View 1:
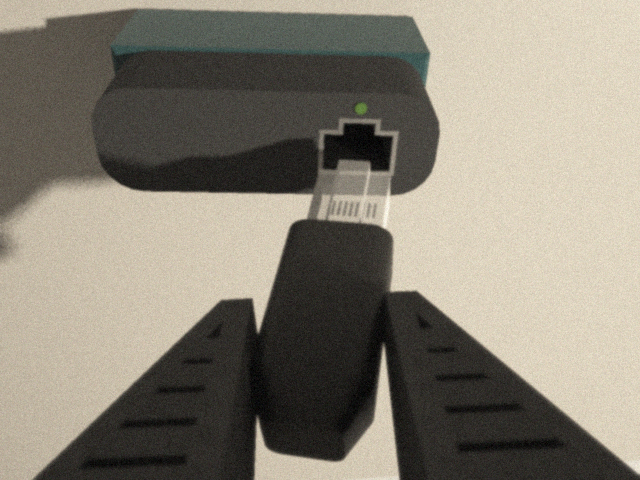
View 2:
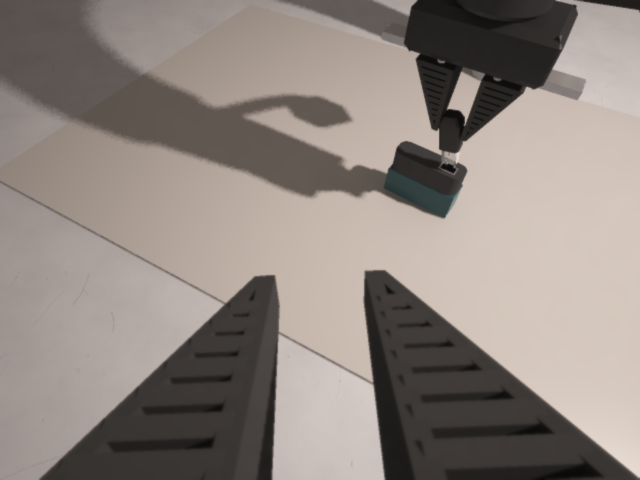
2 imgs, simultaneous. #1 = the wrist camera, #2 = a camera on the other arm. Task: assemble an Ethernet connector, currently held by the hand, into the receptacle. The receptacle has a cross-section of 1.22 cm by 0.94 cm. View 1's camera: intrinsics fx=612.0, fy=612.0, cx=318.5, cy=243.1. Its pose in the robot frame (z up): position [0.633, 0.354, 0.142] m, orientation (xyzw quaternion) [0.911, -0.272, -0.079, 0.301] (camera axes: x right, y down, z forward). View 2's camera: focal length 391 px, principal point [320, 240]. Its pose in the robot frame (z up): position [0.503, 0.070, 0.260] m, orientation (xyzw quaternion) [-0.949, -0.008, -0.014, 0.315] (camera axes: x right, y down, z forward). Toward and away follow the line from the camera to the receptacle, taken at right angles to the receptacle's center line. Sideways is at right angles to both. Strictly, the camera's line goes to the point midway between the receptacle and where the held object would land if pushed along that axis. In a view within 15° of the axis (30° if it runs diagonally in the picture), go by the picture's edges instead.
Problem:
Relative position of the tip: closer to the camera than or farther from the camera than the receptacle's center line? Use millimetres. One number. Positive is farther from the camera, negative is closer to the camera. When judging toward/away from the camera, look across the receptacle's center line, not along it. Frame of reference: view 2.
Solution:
-1.1
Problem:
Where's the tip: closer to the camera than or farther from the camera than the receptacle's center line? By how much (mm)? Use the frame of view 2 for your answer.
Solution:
1.1 mm closer
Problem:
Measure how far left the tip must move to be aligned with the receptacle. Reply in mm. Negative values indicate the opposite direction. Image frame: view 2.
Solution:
-1.1
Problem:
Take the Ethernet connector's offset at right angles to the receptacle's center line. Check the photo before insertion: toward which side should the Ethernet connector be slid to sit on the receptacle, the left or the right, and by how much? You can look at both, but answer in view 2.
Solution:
The right, 1.1 mm
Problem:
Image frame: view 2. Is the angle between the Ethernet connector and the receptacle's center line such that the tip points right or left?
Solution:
right
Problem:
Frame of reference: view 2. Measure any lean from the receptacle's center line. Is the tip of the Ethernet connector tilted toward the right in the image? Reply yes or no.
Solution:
yes
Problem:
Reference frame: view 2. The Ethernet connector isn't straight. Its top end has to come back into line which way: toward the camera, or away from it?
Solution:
away
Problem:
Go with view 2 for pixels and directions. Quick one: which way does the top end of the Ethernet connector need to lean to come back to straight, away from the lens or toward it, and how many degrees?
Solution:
Away from the lens, 9°
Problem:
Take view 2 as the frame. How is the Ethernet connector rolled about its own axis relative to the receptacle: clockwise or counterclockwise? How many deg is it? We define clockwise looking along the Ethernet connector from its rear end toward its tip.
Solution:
4° counterclockwise
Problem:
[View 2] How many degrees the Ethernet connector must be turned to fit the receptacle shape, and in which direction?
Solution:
4° clockwise
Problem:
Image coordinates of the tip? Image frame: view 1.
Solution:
[355, 185]
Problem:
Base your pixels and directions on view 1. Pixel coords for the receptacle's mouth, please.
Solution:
[357, 153]
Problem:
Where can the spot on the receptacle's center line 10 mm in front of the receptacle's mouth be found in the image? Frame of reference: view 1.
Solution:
[361, 181]
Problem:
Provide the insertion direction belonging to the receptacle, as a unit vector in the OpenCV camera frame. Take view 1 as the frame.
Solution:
[-0.02, -0.59, 0.81]
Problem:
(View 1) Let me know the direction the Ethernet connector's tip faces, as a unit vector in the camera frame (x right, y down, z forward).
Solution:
[0.17, -0.72, 0.67]
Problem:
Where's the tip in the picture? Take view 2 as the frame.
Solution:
[450, 160]
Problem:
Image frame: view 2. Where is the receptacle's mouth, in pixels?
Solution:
[448, 168]
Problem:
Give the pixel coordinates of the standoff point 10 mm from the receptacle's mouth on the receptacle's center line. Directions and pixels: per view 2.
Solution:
[452, 158]
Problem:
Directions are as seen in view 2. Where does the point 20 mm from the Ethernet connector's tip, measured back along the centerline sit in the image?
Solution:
[451, 141]
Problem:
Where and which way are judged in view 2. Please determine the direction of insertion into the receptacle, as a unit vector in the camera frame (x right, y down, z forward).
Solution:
[-0.03, 0.60, 0.80]
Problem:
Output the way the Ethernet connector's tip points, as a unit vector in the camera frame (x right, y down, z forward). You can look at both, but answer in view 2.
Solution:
[0.23, 0.54, 0.81]
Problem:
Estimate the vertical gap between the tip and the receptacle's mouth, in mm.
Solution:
9.2
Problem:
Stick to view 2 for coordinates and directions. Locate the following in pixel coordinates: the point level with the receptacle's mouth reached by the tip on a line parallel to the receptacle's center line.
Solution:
[446, 168]
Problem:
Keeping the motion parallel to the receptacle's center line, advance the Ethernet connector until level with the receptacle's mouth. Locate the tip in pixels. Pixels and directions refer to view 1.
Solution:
[351, 159]
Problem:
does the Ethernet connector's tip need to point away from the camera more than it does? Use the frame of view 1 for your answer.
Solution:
yes
